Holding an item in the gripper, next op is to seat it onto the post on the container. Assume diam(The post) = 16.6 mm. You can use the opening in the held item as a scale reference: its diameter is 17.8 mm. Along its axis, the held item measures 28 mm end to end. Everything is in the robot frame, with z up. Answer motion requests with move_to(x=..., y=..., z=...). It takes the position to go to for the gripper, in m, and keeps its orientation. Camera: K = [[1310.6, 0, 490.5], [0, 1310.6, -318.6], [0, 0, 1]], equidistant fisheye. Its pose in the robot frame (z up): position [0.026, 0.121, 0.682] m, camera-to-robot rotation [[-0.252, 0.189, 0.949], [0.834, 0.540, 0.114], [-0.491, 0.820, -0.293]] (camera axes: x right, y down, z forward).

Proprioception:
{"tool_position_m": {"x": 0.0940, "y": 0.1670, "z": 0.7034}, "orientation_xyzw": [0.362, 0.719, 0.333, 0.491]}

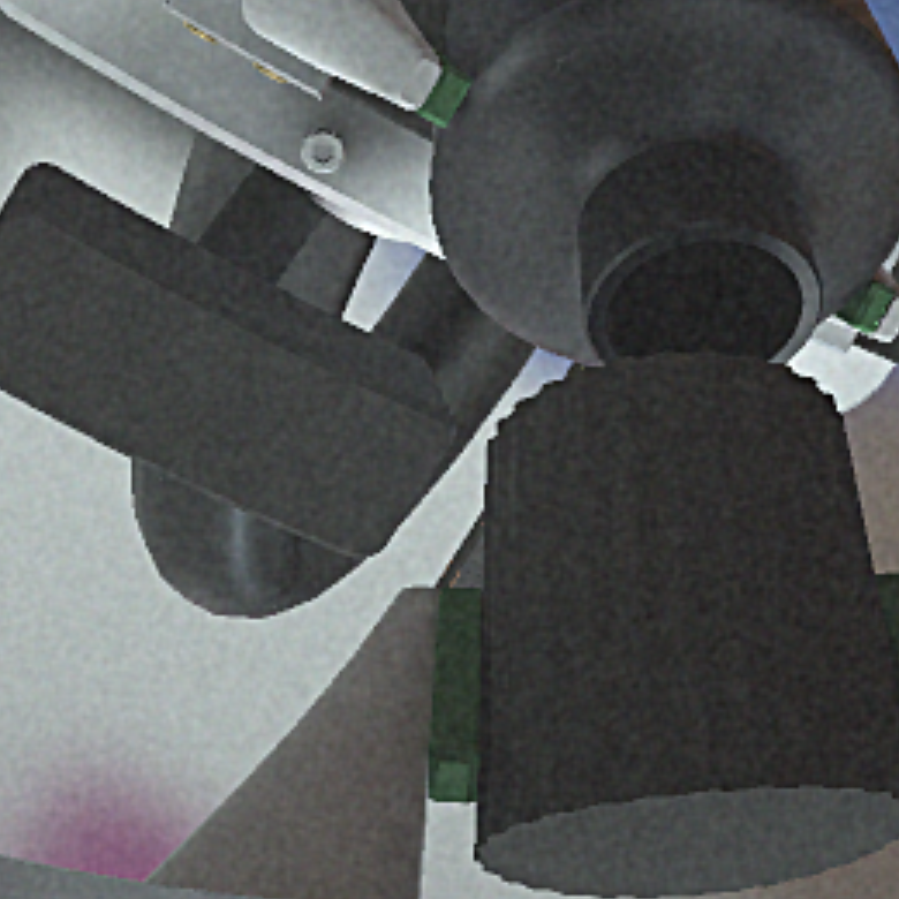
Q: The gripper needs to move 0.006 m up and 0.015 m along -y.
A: move_to(x=0.0940, y=0.1520, z=0.7094)

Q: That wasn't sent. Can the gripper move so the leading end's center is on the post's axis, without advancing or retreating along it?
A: move_to(x=0.0915, y=0.1674, z=0.6988)

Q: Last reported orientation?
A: [0.362, 0.719, 0.333, 0.491]
